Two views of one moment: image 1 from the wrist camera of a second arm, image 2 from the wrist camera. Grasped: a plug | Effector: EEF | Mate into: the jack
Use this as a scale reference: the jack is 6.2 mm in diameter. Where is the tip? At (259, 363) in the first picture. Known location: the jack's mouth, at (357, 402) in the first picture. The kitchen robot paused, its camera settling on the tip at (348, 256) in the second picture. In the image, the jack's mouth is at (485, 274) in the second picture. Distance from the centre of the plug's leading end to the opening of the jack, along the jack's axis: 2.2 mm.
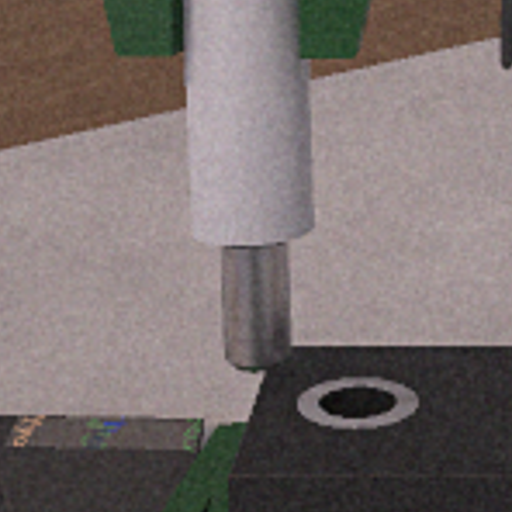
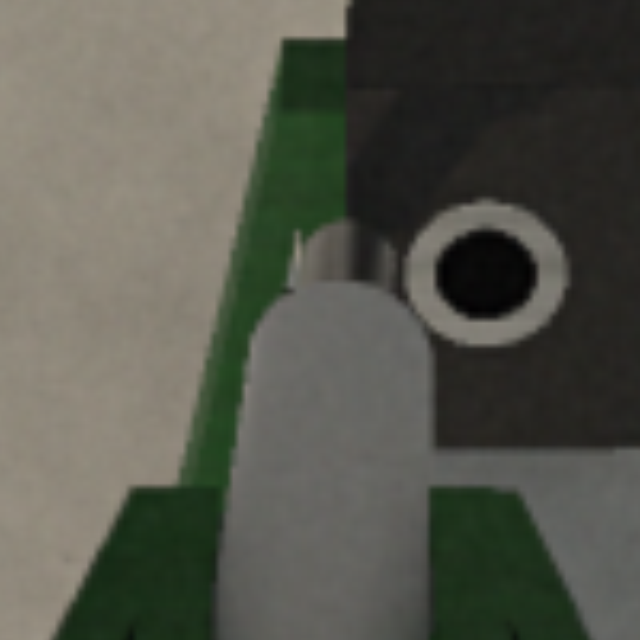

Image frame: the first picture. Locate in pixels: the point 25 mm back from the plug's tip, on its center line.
(247, 56)

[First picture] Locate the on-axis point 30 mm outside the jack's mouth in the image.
(356, 23)

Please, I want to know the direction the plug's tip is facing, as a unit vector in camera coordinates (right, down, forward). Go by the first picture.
[0.03, 1.00, 0.06]

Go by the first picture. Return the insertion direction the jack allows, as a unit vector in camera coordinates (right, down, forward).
[0.00, 1.00, 0.06]

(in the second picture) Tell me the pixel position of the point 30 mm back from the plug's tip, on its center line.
(322, 597)

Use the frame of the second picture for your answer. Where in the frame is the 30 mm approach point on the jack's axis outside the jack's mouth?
(519, 615)

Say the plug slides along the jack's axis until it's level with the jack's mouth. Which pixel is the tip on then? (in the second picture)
(348, 237)

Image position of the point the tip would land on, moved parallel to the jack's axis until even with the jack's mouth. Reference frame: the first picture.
(259, 389)

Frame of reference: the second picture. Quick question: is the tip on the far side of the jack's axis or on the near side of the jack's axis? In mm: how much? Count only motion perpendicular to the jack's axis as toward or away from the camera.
Near side, 2.8 mm

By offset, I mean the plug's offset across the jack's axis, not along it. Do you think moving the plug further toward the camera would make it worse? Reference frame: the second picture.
Yes

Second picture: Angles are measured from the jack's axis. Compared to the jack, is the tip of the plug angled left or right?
Right.

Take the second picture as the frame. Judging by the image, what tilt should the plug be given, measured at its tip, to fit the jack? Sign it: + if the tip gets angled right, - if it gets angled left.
-2°

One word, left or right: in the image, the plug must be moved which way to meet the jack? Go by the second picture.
right

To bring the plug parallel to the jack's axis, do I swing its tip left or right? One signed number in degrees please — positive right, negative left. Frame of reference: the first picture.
-2

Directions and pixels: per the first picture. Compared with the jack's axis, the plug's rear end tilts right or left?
Left

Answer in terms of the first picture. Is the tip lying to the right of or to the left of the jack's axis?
Left

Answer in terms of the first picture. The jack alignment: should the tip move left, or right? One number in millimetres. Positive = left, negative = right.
-7.8
